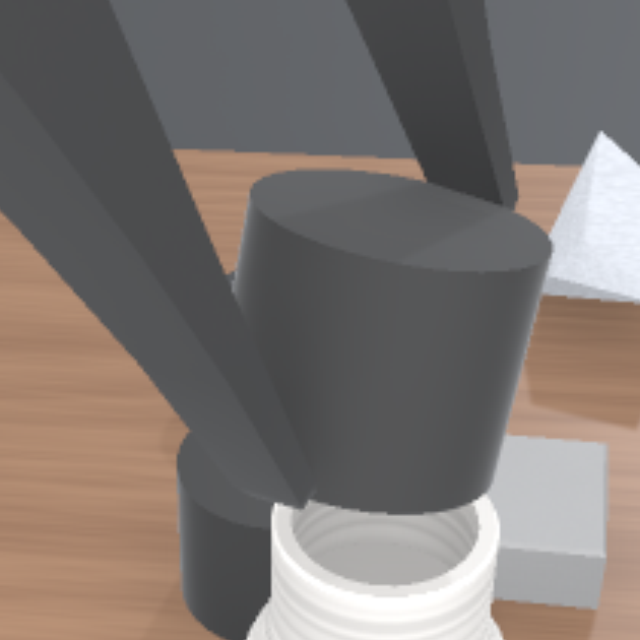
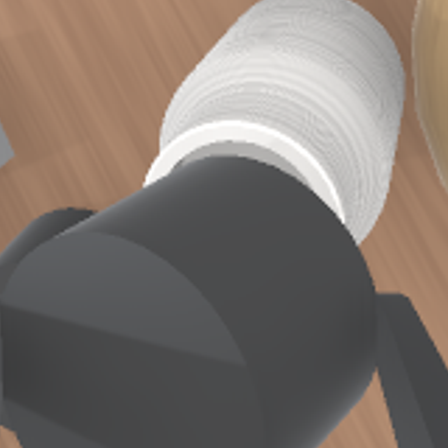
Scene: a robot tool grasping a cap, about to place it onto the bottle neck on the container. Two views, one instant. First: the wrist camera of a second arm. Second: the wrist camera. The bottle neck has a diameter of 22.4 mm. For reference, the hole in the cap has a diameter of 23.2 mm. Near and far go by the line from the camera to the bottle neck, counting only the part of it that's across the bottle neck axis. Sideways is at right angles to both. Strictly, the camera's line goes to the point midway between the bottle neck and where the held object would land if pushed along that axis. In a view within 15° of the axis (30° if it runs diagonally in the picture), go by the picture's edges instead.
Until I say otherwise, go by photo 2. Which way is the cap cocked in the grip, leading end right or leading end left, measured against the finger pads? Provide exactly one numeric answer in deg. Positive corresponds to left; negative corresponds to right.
-35
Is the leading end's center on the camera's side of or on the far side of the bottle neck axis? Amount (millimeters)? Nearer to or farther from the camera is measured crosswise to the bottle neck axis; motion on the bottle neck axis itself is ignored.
1 mm to the far side
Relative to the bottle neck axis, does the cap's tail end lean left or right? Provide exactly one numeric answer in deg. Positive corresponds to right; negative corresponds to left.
-17
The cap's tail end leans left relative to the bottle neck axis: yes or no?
Yes
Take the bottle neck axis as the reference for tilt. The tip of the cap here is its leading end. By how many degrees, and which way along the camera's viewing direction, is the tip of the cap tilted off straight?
8° toward the camera
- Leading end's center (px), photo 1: [350, 449]
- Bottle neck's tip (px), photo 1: [384, 521]
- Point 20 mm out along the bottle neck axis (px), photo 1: [395, 357]
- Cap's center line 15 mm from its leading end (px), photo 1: [382, 299]
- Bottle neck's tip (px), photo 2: [239, 224]
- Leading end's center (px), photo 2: [251, 291]
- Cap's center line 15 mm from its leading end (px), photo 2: [169, 355]
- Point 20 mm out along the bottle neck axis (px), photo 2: [198, 307]
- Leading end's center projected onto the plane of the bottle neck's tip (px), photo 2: [267, 250]
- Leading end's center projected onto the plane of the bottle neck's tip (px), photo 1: [346, 528]
